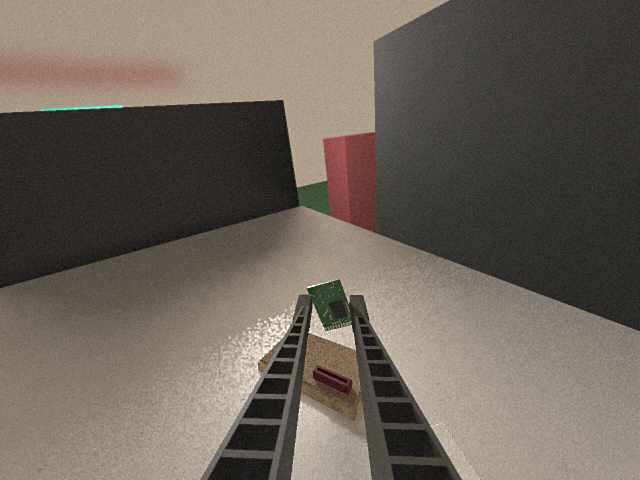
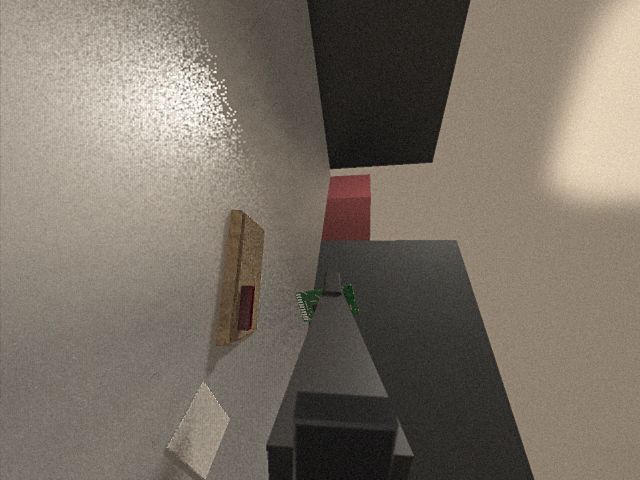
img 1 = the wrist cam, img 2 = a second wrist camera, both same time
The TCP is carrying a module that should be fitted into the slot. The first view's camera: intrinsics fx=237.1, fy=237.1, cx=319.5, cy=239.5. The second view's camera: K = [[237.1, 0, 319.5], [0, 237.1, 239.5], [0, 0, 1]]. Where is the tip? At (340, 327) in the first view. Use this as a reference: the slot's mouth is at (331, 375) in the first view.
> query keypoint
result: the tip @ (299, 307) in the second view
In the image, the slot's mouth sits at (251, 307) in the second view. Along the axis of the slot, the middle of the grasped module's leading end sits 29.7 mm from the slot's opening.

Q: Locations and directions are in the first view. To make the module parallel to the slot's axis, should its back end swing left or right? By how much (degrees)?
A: Right, 16 degrees
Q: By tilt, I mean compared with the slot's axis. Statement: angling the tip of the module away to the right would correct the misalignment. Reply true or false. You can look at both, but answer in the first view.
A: false
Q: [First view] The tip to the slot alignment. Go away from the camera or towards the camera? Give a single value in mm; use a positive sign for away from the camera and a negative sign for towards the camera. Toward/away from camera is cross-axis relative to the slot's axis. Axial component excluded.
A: -14
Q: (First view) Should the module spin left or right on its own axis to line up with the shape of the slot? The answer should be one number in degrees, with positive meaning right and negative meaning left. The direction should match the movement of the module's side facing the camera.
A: -28
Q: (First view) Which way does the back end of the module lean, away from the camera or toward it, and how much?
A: Toward the camera, 8 degrees.
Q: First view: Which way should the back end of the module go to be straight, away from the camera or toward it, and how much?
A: Away from the camera, 8 degrees.
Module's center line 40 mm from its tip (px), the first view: (323, 284)
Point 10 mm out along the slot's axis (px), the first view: (331, 363)
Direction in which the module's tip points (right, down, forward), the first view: [0.32, 0.86, 0.40]
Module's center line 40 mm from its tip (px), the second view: (354, 299)
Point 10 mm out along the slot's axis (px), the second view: (266, 308)
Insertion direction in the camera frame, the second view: [-1.00, -0.02, 0.06]
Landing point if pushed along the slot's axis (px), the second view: (259, 306)
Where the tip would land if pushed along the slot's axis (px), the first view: (341, 359)
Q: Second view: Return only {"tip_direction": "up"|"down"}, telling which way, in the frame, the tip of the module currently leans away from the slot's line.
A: {"tip_direction": "down"}
